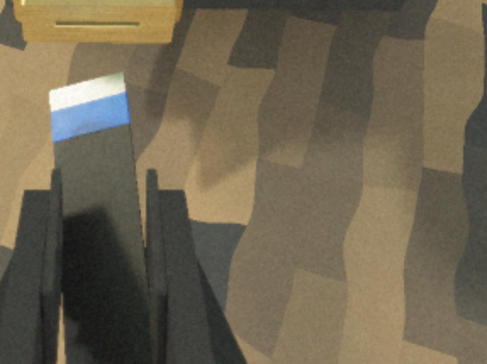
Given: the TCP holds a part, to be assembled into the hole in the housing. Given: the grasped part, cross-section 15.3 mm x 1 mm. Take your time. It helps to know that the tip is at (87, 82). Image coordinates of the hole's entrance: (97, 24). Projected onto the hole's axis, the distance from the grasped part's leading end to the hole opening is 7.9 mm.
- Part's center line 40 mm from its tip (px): (106, 312)
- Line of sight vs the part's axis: 65°
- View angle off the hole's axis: 61°
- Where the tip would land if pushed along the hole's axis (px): (87, 45)

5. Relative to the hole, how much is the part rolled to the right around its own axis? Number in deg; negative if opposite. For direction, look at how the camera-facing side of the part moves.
-24

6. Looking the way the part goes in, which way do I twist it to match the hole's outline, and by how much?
Clockwise, 24°

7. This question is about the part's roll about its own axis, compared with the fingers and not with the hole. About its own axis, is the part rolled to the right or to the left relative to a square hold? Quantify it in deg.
Left, 23°

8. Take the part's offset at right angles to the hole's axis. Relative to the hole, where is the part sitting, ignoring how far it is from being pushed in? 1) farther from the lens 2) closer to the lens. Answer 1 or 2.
1

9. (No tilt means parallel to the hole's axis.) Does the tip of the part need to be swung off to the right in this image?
Yes.

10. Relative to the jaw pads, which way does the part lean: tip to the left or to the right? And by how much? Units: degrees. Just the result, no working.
Left, 5°

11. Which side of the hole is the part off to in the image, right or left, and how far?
Left, 2 mm

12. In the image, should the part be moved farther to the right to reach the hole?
Yes
